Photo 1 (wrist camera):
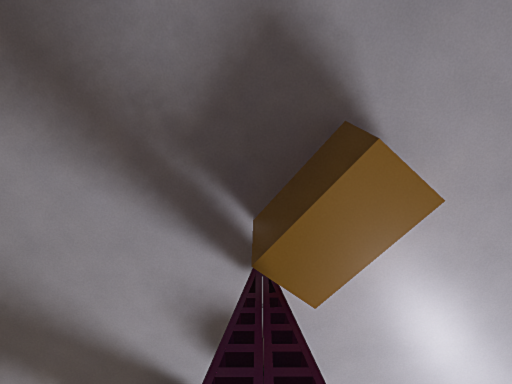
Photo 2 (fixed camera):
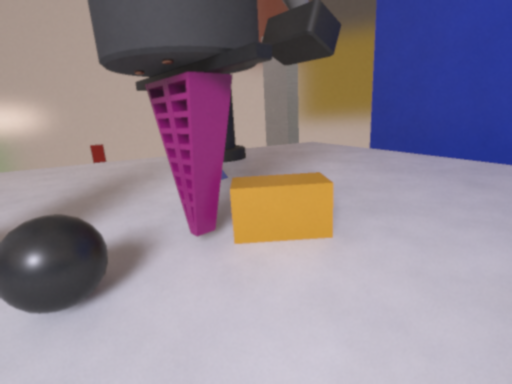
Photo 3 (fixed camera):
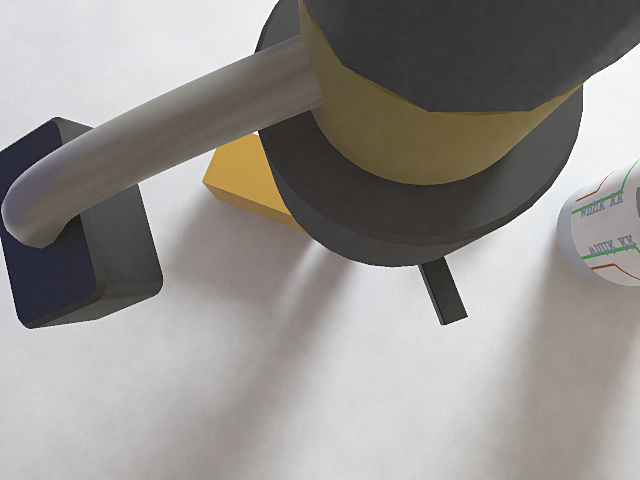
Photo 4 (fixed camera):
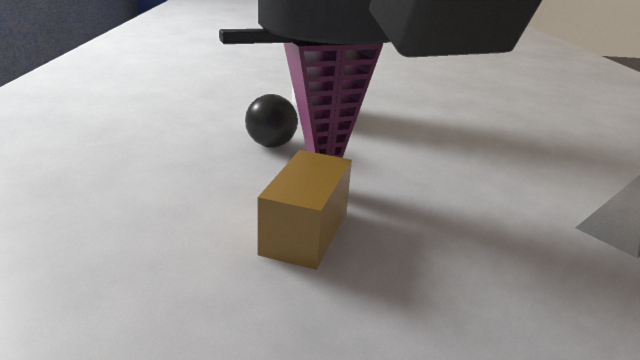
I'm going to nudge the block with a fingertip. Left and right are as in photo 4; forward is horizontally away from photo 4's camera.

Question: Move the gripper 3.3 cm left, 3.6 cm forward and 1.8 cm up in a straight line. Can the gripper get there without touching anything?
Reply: Yes.
